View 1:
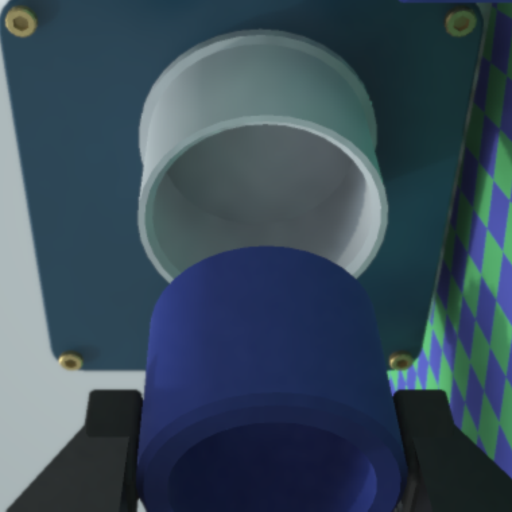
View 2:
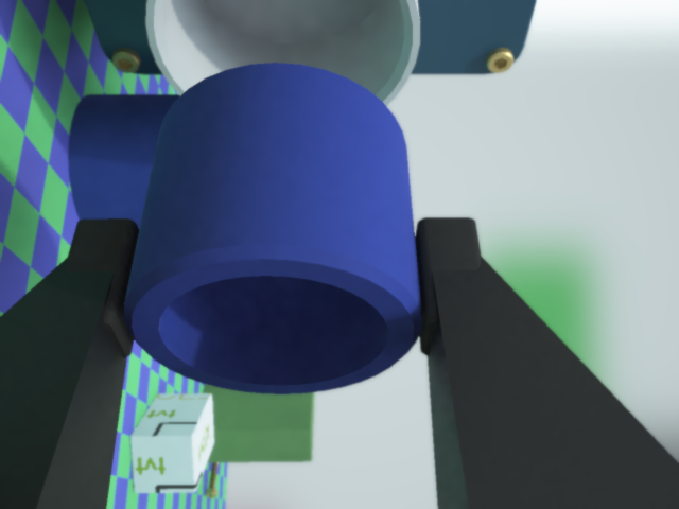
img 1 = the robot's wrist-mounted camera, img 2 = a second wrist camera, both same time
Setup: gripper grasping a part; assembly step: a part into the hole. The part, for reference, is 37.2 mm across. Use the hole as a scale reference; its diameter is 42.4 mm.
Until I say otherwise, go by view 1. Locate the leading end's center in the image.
(263, 333)

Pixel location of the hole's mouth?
(262, 223)

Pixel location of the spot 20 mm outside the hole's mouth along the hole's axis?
(267, 293)

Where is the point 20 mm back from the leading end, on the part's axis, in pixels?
(268, 431)

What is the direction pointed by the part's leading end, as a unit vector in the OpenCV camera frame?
[0.00, -0.58, 0.81]

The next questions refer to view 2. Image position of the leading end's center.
(284, 161)

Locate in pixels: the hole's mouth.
(284, 44)

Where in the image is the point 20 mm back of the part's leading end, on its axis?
(278, 271)

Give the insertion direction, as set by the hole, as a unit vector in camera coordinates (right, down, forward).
[-0.01, -0.82, 0.57]

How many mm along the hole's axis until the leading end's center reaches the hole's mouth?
28.9 mm

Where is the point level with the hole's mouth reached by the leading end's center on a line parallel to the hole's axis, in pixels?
(290, 40)

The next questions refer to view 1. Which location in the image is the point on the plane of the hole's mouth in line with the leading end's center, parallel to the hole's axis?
(257, 226)

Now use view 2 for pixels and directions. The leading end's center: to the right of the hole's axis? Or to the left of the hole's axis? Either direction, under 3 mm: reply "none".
none

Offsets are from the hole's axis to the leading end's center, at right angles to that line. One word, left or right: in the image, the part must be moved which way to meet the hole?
left

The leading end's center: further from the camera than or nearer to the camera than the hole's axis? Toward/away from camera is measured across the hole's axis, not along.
Nearer

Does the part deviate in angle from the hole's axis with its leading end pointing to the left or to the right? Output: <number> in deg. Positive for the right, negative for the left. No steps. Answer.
0

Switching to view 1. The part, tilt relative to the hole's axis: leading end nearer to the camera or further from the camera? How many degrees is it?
0°
